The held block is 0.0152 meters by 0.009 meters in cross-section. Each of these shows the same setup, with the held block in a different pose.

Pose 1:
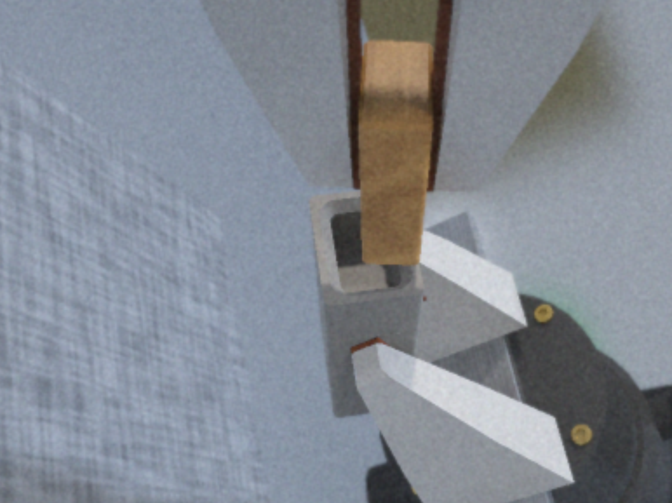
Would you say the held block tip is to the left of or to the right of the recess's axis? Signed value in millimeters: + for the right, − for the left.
+4.4
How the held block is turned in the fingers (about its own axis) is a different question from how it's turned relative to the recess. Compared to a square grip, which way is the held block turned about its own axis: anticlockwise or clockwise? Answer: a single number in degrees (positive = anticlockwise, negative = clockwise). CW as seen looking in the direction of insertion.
0
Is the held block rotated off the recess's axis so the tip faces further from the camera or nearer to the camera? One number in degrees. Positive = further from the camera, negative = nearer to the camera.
+1
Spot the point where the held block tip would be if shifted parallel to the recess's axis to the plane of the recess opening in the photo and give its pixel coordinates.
x=390, y=250

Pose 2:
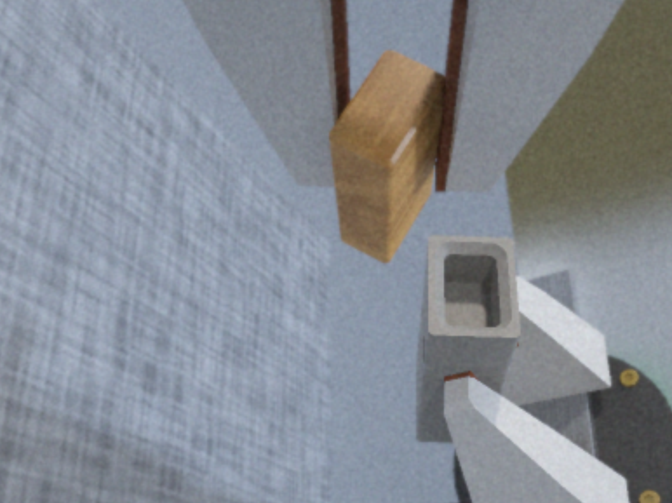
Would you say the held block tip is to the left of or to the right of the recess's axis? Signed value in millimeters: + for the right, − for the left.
-16.0
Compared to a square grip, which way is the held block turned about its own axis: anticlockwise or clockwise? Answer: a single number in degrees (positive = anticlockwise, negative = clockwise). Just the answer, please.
-27
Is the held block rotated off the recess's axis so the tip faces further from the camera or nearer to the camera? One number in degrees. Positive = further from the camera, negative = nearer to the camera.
+14
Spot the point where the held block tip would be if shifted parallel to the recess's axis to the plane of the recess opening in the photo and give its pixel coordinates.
x=384, y=286

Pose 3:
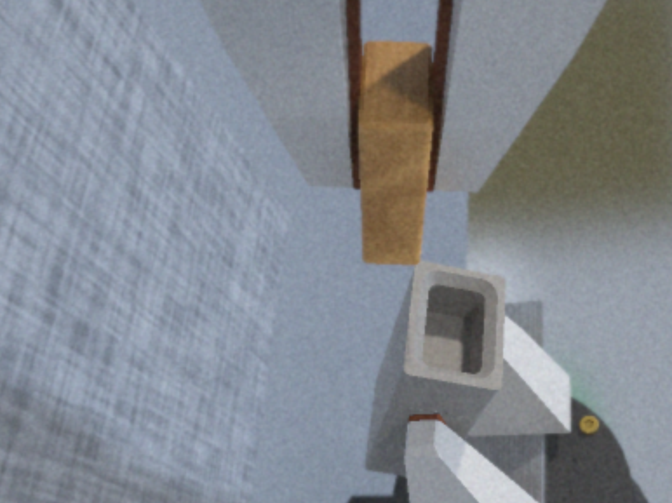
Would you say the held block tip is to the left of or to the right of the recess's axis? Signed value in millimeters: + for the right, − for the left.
-15.4
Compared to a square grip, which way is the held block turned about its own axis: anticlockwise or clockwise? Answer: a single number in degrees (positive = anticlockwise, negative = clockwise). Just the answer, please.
0
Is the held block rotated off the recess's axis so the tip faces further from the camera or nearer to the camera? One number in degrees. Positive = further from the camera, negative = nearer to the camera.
+4
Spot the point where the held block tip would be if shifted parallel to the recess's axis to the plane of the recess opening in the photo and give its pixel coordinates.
x=381, y=266

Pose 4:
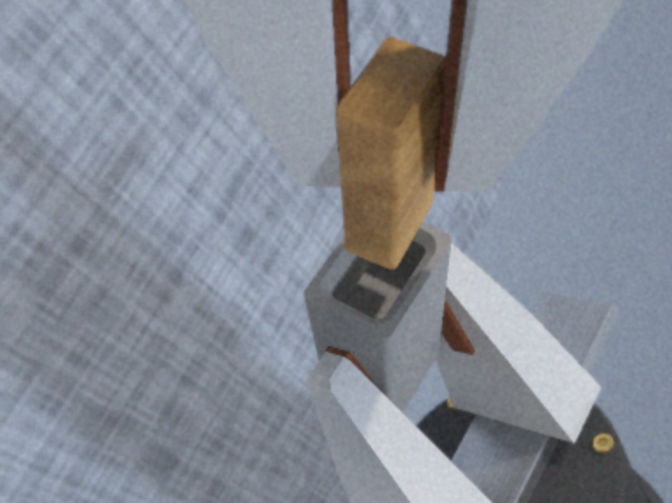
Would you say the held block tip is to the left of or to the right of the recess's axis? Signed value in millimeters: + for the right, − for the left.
+1.9
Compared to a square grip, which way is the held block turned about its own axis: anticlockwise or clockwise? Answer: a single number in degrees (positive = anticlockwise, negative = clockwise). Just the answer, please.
-24
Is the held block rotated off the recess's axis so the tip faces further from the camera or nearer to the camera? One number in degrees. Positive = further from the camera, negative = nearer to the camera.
-2
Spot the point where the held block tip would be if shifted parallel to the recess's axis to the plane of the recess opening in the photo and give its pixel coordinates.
x=389, y=250

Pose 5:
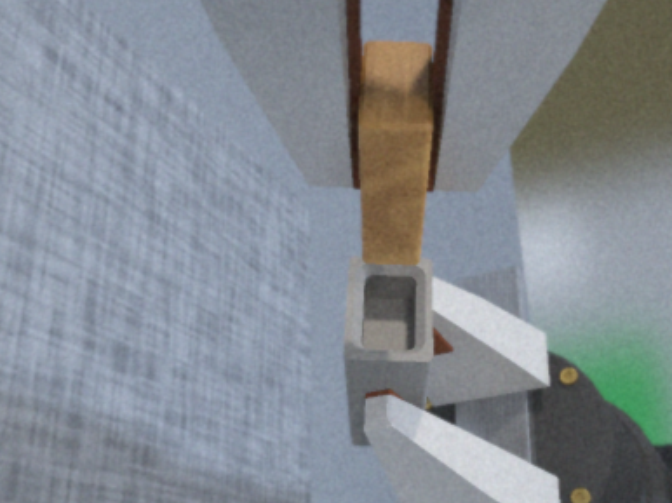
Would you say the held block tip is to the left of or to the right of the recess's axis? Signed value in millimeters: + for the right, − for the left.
0.0
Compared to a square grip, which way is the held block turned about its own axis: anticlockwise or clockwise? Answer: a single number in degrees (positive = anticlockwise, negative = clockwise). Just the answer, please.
0
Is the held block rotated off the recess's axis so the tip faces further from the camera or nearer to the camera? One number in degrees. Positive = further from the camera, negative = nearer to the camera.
0
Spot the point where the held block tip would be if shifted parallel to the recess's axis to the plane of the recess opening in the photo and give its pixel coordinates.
x=389, y=307

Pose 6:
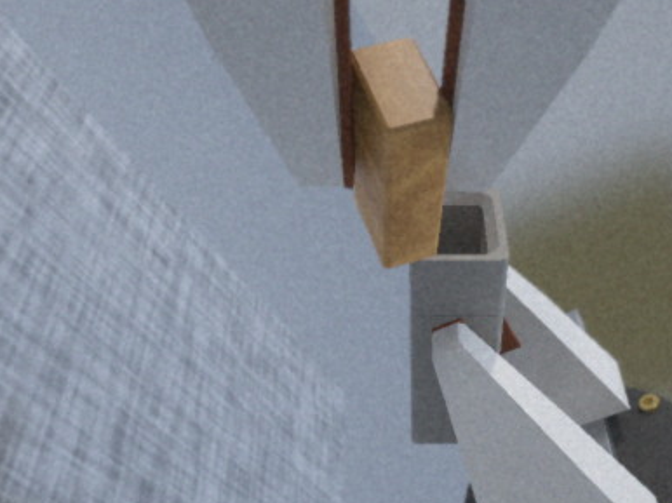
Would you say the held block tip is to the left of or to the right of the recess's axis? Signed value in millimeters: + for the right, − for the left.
-10.3
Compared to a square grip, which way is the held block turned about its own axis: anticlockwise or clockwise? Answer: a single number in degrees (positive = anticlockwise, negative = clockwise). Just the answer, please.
+21
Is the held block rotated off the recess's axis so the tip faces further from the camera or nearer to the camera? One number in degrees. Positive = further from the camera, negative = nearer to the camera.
+20
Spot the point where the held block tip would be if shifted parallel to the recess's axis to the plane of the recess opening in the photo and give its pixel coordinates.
x=395, y=255
